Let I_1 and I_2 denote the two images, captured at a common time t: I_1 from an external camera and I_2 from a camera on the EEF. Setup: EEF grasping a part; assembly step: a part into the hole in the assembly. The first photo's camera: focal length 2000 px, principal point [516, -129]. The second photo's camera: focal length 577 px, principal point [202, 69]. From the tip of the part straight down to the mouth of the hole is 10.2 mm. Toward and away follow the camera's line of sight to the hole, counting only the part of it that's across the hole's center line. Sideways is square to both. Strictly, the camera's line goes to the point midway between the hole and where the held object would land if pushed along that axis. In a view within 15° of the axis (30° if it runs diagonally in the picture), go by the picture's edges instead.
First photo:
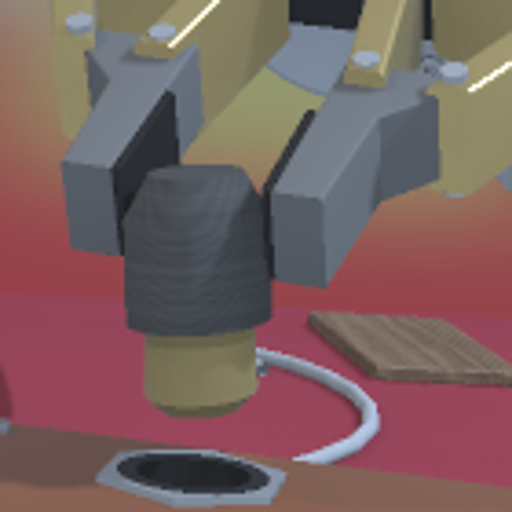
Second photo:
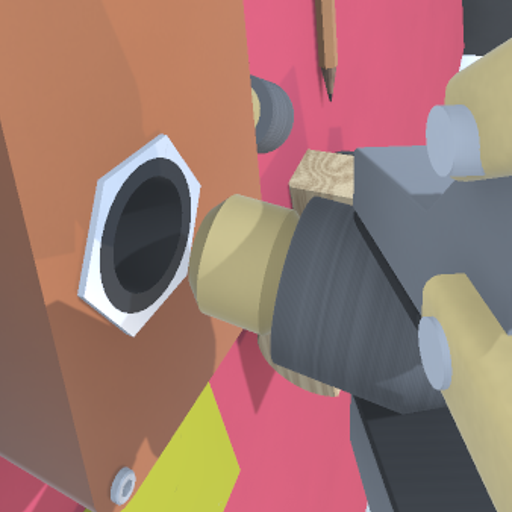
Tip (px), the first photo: [201, 408]
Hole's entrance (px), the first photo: [193, 473]
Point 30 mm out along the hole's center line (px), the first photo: [218, 280]
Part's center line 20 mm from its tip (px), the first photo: [198, 280]
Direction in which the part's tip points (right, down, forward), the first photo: [0.02, 1.00, 0.01]
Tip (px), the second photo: [206, 247]
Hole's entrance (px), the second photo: [150, 233]
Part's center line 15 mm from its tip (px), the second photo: [305, 279]
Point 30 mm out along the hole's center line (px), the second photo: [337, 282]
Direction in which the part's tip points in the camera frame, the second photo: [-0.90, -0.17, 0.40]
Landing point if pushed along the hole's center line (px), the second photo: [151, 232]
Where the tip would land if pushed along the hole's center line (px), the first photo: [193, 473]

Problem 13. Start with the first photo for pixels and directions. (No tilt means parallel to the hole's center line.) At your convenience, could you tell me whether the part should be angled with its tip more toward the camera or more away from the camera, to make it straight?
Toward

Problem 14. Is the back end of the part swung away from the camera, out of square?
No

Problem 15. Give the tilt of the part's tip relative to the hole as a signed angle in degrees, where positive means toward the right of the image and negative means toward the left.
+8°

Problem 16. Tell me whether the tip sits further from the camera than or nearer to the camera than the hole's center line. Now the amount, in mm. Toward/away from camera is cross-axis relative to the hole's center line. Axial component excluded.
0 mm

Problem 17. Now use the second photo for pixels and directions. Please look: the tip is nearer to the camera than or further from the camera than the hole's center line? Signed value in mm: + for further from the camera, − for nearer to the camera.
0

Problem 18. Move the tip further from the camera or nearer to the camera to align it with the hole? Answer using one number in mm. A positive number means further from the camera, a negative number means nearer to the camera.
0

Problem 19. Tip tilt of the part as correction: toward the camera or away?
As correction, the tip should be tilted 8° away from the camera.
